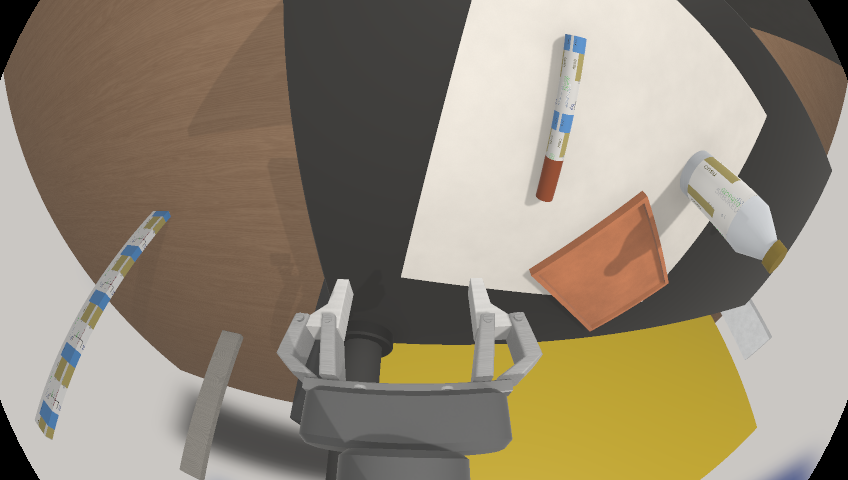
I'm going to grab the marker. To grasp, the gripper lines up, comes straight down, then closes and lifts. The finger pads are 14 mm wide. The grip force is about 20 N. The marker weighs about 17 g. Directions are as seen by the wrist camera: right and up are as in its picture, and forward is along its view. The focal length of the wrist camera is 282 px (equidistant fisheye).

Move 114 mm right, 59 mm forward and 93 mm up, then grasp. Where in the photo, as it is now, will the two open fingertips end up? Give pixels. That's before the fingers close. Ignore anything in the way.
(516, 156) and (584, 161)

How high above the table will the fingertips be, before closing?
7 mm

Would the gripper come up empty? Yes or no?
No
